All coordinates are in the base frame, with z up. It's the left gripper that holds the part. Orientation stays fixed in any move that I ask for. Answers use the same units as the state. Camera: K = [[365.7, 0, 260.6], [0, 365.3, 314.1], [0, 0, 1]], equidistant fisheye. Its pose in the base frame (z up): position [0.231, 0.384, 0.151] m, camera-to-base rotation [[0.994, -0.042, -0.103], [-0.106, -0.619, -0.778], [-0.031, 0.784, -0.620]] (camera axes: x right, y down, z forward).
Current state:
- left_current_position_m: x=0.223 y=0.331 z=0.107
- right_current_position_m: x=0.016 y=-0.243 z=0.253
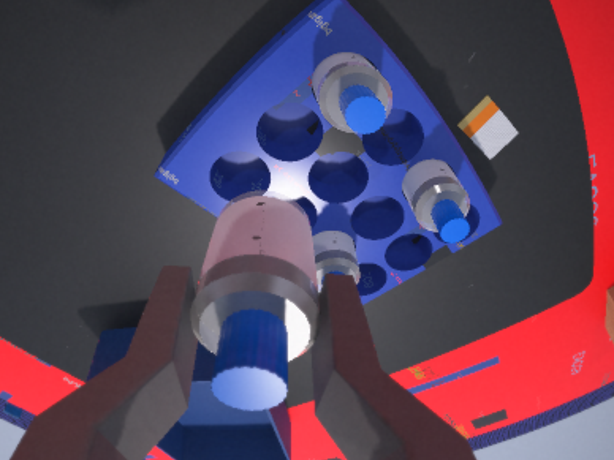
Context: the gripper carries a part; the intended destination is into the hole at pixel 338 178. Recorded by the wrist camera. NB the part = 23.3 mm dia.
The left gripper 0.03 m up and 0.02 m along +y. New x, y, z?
x=0.223 y=0.351 z=0.137
